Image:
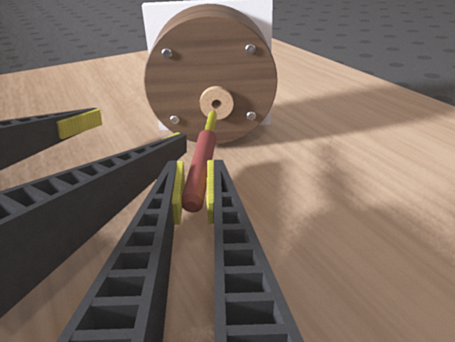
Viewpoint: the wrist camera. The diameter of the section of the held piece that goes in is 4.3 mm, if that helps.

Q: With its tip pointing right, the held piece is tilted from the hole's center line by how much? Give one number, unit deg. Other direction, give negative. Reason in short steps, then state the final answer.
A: Tip at [214, 109]
50 mm back along its center line: [203, 155]
If it were straight, that would be at [214, 155]
The difference has a component of 11.2 px left
At about 2.32 px/mm, that's 11.2 / 2.32 = 4.8 mm
Its back end leans asin(4.8 / 50) = 6° that way, so its tip points right
Final answer: 6
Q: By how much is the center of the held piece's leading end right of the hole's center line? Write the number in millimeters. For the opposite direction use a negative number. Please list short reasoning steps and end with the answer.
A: Tip at [214, 109], hole at [216, 104]
Gap along the axis ≈ 7.9 mm
Pushed straight in, it lands at [214, 104]
Its miss has a component of 2.4 px left
Scale that way ≈ 1.82 px/mm
Offset = 2.4 / 1.82 = 1.3 mm
Final answer: -1.3
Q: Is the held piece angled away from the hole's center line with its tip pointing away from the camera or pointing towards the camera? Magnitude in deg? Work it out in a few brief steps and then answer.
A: If it were straight, the held piece would be seen about 23° from end-on
It's seen about 23° from end-on
Its back end leans 23 - 23 = 0°
Final answer: 0°
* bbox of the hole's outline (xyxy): [211, 99, 221, 109]
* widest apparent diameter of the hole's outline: 10 px
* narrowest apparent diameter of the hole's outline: 9 px
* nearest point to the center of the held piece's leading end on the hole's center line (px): [216, 109]
